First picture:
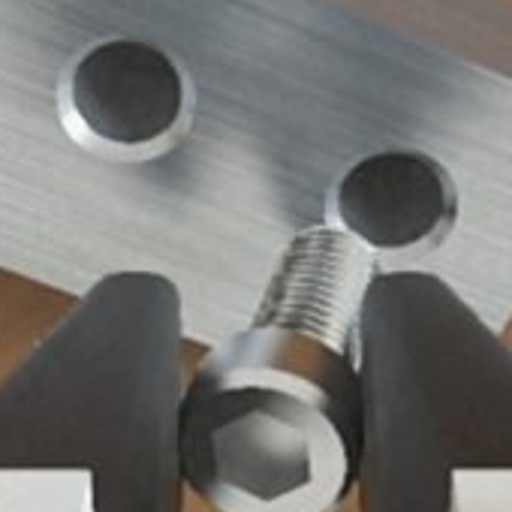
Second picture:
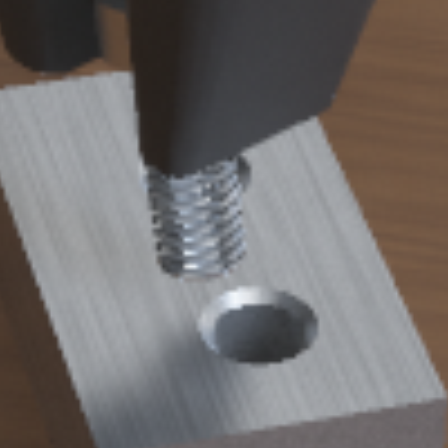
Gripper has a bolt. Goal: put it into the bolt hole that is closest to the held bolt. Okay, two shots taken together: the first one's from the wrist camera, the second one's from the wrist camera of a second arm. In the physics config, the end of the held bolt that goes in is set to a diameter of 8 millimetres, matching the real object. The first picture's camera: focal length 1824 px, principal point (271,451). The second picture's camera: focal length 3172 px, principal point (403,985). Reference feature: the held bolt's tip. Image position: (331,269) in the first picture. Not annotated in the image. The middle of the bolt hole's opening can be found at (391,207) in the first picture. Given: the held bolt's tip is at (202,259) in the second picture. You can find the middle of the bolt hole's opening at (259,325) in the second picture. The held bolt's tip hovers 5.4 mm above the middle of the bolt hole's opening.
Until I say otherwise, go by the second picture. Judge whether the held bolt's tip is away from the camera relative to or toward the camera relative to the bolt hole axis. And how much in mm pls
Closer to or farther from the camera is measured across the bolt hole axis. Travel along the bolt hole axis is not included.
2 mm away
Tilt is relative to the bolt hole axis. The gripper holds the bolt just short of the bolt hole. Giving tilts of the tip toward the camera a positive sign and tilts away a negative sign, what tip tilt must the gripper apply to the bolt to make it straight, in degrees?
-10°
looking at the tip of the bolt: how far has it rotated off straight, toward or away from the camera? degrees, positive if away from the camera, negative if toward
-10°
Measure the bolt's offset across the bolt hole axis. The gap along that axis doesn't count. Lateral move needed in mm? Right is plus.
5 mm
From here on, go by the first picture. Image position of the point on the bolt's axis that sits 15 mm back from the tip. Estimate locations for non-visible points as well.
(294,370)
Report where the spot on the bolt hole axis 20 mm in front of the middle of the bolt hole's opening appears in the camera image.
(407,343)
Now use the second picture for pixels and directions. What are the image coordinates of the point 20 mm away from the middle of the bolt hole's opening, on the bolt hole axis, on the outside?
(260,134)
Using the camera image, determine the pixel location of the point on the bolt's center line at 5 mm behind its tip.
(195,207)
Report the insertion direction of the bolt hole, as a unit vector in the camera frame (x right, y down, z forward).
[-0.04, 0.63, 0.78]
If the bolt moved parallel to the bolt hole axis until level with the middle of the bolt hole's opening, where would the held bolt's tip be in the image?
(202,309)
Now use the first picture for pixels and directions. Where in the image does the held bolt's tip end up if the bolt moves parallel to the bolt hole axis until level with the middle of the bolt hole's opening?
(329,235)
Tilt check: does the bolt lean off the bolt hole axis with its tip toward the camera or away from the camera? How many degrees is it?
3 degrees away
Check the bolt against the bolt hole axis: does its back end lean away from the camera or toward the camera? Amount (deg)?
3 degrees toward
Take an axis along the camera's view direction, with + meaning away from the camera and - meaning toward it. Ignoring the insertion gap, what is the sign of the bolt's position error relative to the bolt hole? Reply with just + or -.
+
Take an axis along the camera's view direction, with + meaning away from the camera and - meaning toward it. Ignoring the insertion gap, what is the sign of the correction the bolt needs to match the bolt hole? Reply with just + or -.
-
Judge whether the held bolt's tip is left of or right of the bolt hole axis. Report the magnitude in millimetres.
5 mm left
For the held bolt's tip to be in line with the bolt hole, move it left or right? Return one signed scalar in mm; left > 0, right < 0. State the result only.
-5
